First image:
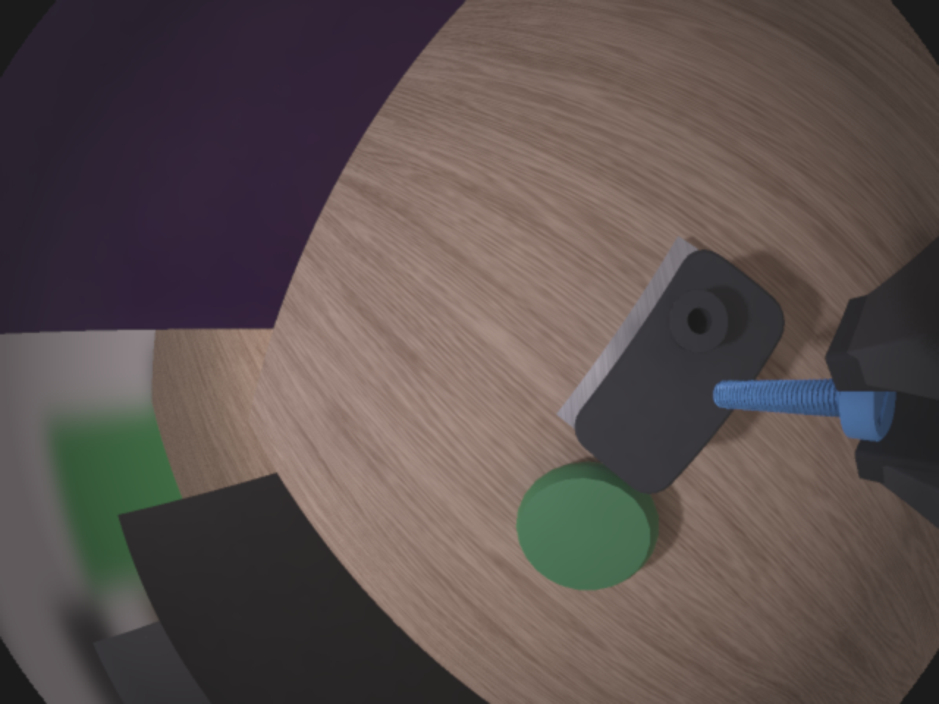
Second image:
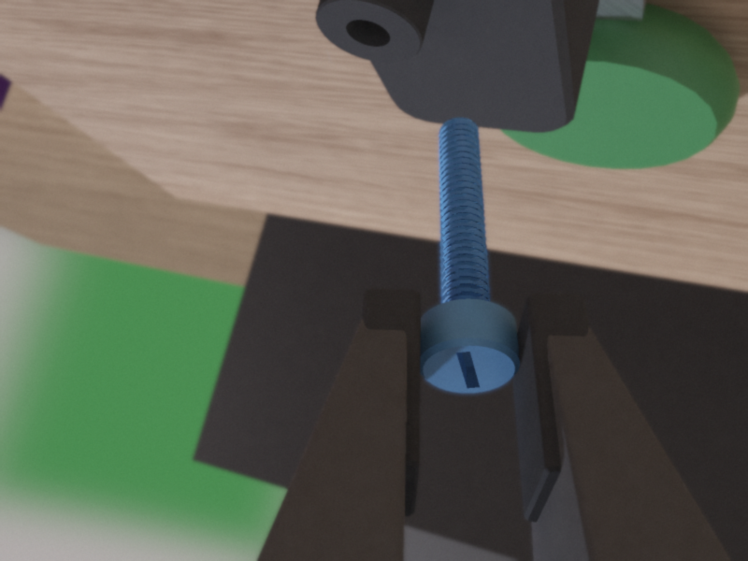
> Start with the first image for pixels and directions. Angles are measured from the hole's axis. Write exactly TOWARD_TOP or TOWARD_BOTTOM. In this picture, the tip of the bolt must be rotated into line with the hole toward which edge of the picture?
TOWARD_TOP

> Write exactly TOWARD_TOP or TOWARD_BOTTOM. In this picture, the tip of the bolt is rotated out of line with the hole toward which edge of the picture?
TOWARD_BOTTOM

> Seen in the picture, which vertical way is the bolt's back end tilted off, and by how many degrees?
Up, 7°

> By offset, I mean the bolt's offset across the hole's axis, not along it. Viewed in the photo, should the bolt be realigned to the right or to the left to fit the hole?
Left

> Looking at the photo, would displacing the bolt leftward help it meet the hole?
Yes

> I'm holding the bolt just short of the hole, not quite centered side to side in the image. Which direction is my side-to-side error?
Rightward.

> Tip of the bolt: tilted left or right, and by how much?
Left by 27°

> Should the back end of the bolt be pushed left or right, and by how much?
Left, 27°

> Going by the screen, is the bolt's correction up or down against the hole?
The correction is up on the screen.

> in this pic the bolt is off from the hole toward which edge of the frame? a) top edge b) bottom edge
b
